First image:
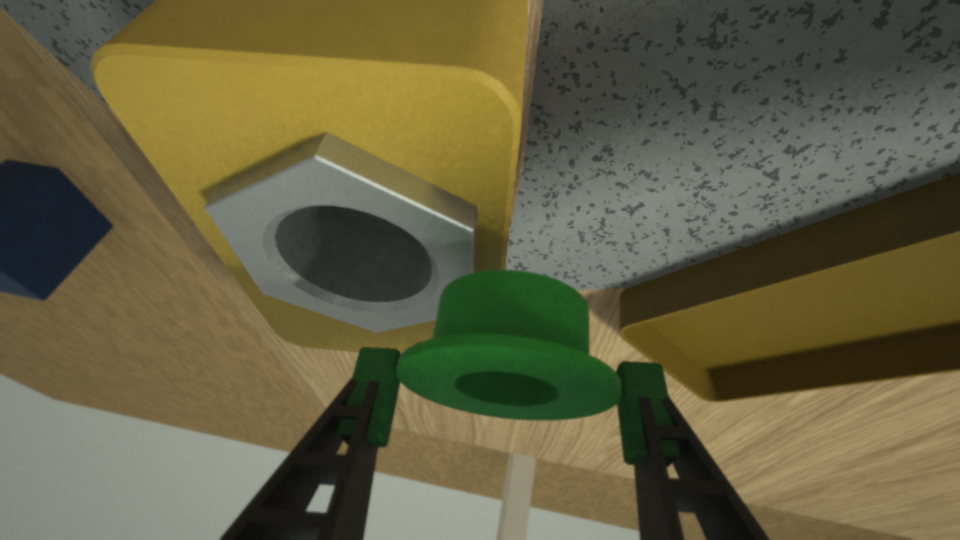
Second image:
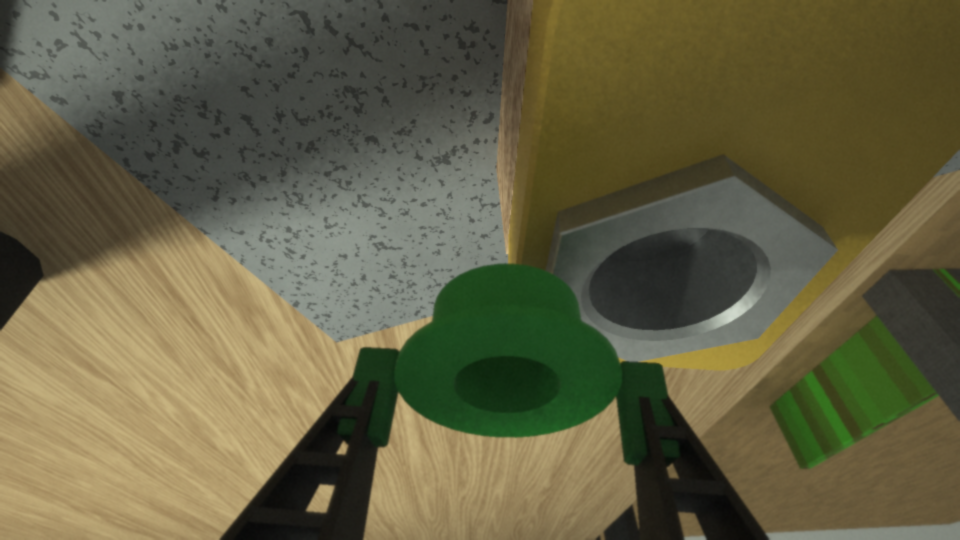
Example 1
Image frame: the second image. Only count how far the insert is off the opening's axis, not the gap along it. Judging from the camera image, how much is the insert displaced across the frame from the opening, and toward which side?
37 mm toward the left

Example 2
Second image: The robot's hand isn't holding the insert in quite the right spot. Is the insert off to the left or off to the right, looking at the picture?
It's off to the left.

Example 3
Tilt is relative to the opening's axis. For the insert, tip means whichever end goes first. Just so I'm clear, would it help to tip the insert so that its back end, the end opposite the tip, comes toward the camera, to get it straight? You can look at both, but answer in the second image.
No

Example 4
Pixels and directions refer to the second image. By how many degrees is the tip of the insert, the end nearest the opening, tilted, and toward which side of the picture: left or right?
3° to the left

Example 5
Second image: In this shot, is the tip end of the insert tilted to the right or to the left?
It's tilted to the left.
